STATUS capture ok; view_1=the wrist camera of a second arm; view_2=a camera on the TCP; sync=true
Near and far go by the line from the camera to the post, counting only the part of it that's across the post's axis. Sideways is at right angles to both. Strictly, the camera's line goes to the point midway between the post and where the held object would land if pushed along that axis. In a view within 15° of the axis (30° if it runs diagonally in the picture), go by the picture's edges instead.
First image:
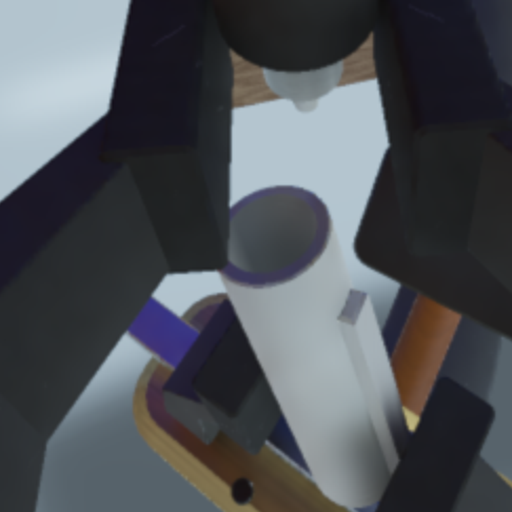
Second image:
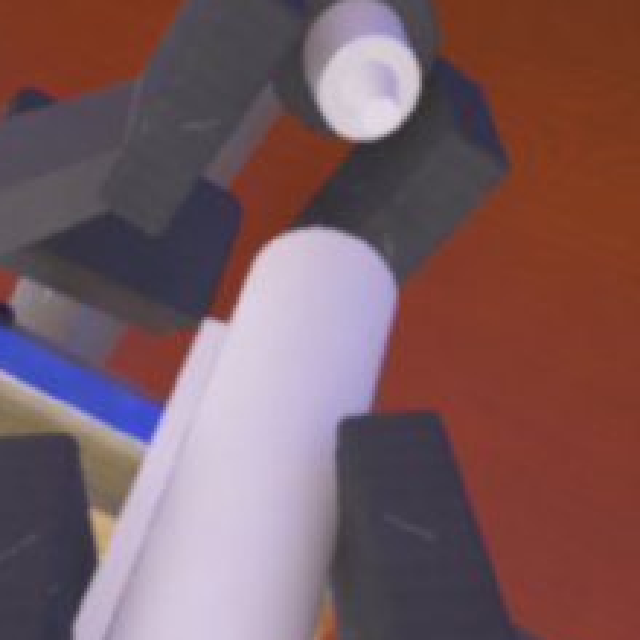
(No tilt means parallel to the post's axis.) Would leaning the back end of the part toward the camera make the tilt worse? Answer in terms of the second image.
No
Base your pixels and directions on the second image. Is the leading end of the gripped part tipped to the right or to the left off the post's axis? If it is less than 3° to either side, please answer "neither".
right
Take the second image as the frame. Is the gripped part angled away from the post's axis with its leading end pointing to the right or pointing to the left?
right
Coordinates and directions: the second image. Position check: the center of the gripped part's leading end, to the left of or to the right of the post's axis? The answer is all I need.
left
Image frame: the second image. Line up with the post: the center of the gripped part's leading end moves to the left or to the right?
right
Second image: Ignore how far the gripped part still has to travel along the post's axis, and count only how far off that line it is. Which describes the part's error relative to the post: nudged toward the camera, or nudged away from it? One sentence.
It's nudged away from the camera.
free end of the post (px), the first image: (306, 102)
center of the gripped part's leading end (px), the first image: (269, 231)
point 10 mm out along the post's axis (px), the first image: (309, 140)
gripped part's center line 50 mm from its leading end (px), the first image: (349, 435)
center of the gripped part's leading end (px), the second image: (321, 291)
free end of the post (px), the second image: (380, 116)
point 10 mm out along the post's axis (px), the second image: (398, 156)
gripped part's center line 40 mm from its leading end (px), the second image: (228, 582)
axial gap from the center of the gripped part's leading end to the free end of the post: 2.6 mm
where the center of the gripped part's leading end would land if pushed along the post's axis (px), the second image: (319, 279)
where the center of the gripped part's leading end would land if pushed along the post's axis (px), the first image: (267, 222)
